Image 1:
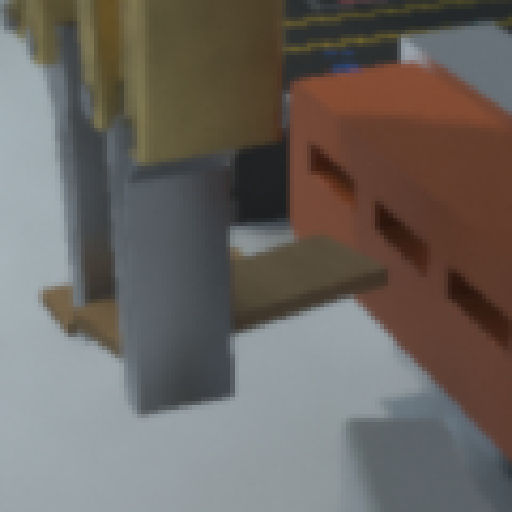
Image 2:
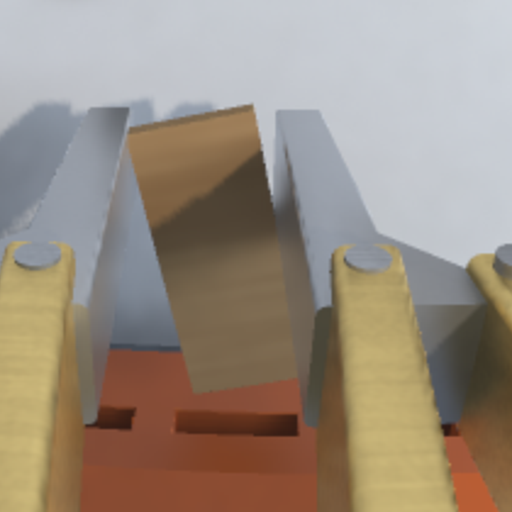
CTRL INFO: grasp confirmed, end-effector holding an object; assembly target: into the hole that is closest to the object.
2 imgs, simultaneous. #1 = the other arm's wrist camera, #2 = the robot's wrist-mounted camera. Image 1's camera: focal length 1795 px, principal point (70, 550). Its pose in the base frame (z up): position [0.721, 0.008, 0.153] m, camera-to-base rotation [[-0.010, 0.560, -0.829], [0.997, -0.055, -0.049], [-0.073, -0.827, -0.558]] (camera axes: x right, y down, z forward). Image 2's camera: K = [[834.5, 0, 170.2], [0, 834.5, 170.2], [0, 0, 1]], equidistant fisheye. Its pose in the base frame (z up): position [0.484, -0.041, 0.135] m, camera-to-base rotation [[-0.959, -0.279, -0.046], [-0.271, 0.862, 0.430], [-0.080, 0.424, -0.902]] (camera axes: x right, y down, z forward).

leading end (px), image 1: (354, 258)
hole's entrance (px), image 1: (399, 238)
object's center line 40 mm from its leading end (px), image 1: (137, 326)
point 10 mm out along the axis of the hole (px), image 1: (340, 249)
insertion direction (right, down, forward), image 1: [0.96, -0.21, 0.18]
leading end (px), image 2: (248, 380)
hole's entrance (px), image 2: (236, 422)
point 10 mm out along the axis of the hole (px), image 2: (238, 376)
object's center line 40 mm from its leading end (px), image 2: (199, 161)
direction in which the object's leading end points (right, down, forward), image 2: [0.22, 0.89, 0.40]
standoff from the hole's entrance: 0.7 cm
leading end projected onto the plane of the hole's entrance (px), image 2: (246, 411)
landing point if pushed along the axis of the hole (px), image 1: (394, 250)

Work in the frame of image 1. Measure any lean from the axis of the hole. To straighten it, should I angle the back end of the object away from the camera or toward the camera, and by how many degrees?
Away from the camera, 10.8 degrees

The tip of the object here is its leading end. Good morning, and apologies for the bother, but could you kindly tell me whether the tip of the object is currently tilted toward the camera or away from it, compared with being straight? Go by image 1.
Away

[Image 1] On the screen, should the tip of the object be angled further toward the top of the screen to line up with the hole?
No

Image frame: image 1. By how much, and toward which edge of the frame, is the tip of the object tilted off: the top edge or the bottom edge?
5.6° toward the top edge

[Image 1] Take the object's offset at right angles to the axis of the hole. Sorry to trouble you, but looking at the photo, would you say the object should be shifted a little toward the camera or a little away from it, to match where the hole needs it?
toward

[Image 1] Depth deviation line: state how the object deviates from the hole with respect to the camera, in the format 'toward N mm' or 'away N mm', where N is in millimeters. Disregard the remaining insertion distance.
away 3 mm

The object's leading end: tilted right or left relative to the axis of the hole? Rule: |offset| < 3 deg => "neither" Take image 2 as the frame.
right

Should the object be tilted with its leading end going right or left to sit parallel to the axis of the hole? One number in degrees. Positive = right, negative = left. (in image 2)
-12.1
